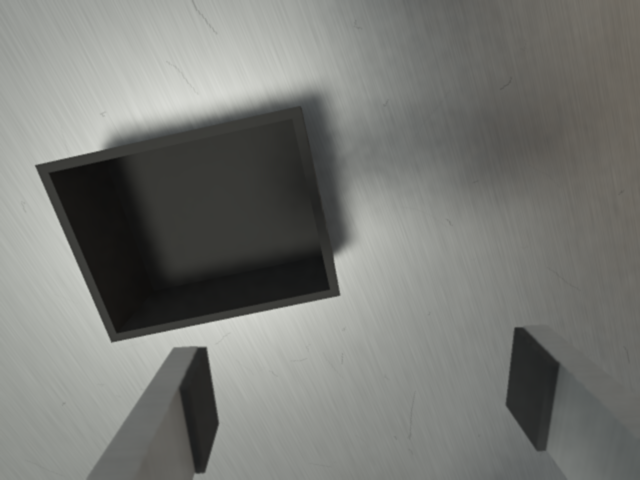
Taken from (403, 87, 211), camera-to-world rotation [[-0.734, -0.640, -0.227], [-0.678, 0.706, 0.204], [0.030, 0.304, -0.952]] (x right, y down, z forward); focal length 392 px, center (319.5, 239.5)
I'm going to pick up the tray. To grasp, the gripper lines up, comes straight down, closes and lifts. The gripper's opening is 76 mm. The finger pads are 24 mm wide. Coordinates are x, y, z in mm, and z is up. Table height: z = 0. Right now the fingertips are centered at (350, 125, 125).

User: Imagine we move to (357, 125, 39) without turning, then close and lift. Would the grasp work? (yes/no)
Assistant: yes

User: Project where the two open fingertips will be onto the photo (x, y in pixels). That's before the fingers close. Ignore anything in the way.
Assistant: (244, 253) and (408, 244)
